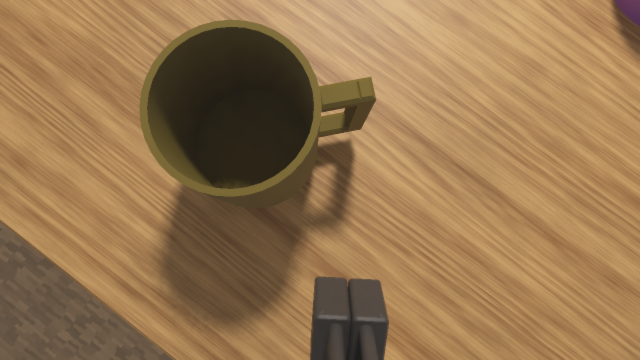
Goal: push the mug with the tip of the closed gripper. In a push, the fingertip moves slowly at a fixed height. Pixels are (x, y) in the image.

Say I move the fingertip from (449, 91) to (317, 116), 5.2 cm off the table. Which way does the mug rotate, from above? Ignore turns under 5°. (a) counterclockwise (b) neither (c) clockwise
b
